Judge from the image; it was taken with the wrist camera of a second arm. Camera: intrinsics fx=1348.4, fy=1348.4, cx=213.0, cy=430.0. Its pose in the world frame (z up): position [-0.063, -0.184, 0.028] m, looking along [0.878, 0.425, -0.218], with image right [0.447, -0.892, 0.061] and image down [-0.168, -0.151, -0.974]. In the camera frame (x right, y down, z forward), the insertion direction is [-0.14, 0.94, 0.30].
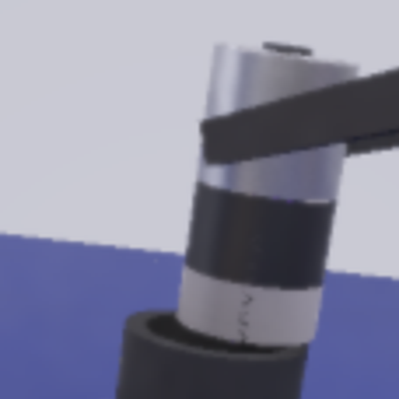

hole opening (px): [217, 333]
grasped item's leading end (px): [245, 327]
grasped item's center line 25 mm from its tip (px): [265, 194]
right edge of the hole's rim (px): [289, 343]
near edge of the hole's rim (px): [213, 350]
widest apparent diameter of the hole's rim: 145 px
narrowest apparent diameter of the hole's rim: 34 px
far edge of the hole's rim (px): [220, 317]
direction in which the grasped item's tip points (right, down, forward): [-0.14, 0.94, 0.30]
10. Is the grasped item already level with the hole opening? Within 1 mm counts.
yes
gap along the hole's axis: 0.2 mm
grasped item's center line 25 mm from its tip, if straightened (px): [265, 194]
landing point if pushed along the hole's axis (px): [245, 328]
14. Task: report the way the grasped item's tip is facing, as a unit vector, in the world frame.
[0.05, 0.11, -0.99]
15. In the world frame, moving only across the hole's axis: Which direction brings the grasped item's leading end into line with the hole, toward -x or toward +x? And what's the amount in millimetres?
8.4 mm -x
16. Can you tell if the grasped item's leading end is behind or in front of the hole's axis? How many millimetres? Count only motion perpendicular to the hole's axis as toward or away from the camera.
Can't tell exactly from this view: somewhere between 3.0 mm behind and 15.0 mm behind. I'd look again from closer, or from another side.
